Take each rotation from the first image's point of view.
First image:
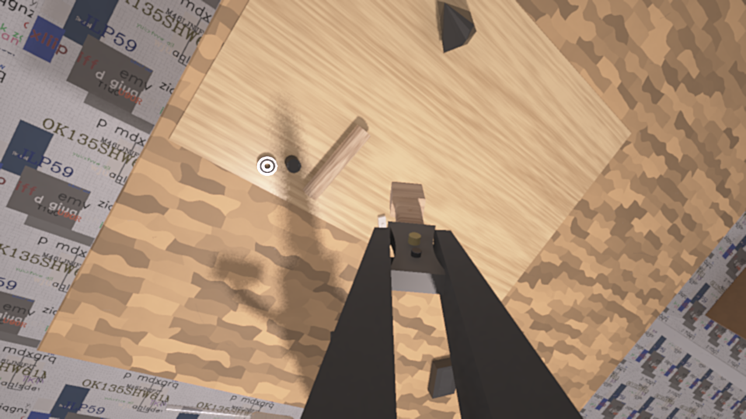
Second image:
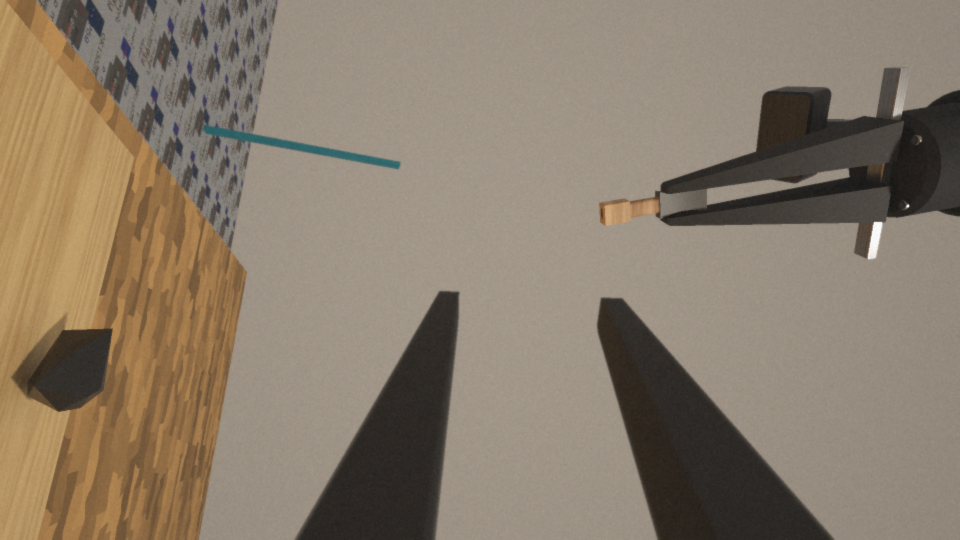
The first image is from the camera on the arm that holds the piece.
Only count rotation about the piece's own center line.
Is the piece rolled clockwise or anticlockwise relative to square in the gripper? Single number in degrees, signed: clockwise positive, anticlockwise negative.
3
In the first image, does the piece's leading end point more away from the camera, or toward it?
Away
